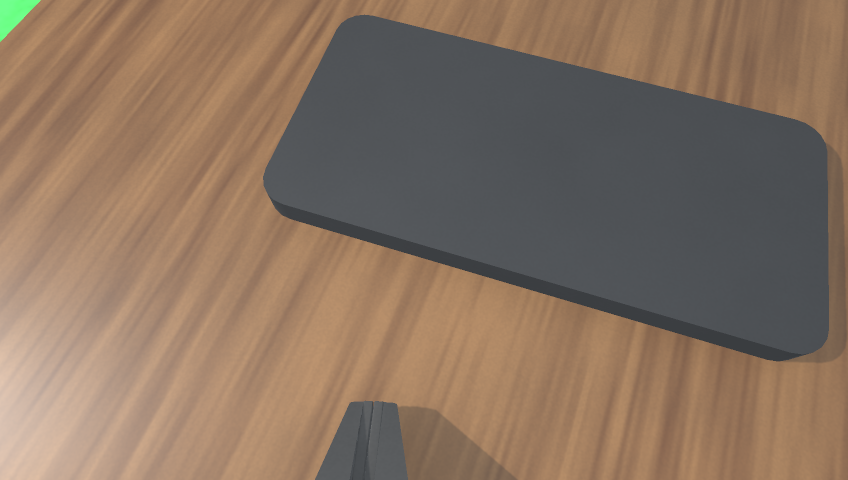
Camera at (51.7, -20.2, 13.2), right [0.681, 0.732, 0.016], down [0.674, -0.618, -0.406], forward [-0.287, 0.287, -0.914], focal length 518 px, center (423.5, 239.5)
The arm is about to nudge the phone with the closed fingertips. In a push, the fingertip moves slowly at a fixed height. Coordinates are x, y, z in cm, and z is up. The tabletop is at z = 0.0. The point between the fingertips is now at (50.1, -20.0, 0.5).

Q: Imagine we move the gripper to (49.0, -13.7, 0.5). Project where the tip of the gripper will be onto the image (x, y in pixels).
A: (521, 212)

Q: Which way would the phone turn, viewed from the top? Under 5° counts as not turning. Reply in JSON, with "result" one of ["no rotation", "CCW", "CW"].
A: {"result": "no rotation"}

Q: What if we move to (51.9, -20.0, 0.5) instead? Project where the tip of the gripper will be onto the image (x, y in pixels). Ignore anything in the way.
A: (424, 469)

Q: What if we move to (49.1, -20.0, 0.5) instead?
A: (346, 377)
